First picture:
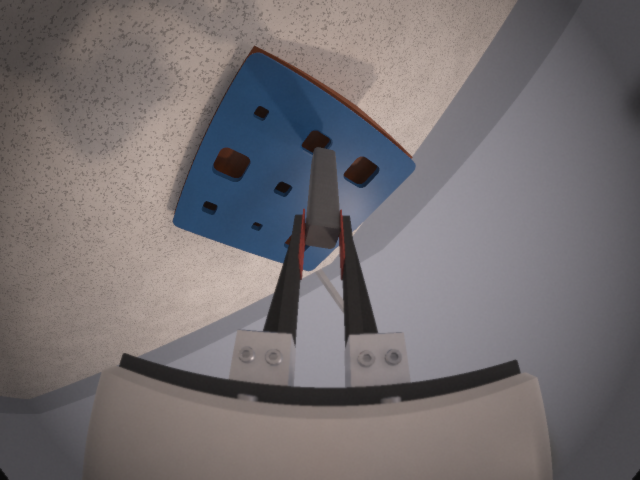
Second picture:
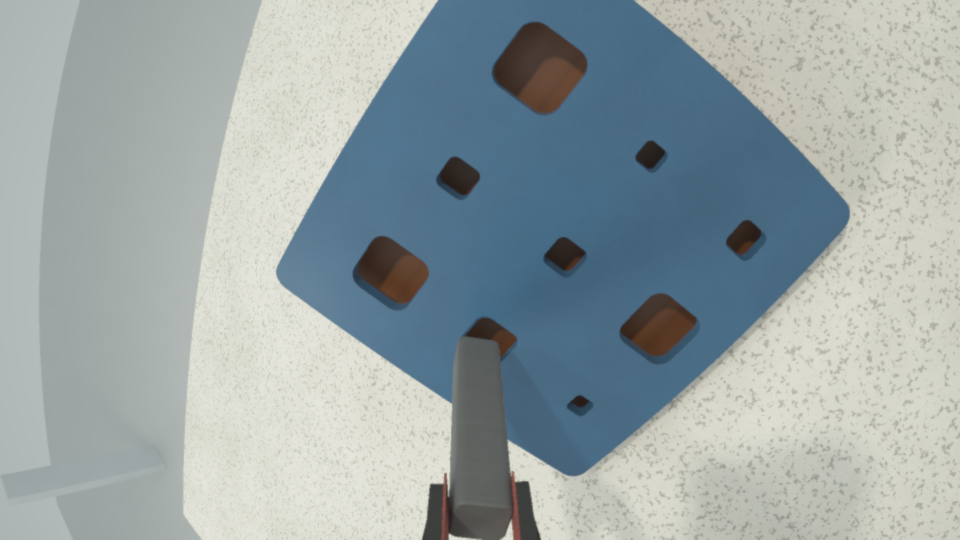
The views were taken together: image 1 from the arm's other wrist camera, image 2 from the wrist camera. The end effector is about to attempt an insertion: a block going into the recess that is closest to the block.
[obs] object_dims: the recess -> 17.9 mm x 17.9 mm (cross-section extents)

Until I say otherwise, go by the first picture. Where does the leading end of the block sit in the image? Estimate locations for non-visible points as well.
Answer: (323, 157)
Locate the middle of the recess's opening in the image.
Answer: (316, 144)
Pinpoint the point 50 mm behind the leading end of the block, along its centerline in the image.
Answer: (322, 201)
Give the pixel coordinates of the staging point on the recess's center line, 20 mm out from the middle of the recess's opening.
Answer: (321, 156)
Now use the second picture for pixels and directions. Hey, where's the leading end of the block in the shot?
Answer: (475, 354)
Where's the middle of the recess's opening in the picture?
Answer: (488, 343)
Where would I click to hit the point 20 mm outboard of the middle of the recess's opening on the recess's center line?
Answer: (480, 373)
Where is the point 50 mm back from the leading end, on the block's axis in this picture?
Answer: (478, 451)
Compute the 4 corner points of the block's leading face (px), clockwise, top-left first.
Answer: (460, 336), (497, 341), (490, 372), (454, 367)
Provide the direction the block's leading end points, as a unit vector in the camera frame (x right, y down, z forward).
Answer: [-0.02, -0.41, 0.91]
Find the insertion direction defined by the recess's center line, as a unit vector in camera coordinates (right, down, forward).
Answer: [0.16, -0.40, 0.90]
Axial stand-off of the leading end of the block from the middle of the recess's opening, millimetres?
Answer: 14.0 mm
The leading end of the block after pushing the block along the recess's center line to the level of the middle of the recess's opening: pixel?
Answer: (481, 334)
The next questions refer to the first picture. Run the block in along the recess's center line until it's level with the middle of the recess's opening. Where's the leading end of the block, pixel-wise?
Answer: (320, 148)
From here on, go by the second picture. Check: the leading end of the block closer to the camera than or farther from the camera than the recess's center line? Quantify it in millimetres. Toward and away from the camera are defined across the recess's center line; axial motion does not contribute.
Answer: closer, 3.0 mm
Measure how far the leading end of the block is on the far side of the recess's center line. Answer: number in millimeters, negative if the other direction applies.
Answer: -3.0
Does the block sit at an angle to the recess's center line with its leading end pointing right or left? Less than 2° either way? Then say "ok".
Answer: left
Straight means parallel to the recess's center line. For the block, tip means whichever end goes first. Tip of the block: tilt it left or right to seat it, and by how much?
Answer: Right by 9.9°
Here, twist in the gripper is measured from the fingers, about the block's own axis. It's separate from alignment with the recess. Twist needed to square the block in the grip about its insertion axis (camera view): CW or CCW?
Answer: CCW
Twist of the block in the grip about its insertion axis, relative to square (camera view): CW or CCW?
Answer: CW
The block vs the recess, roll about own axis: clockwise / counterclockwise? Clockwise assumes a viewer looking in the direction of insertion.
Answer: counterclockwise
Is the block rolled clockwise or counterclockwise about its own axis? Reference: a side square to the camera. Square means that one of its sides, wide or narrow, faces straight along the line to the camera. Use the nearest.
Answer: clockwise
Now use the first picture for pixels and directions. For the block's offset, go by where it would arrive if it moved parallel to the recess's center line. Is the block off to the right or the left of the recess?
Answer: It's off to the right.
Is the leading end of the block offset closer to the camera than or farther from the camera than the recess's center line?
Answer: farther
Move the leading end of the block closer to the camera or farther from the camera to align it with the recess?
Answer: closer
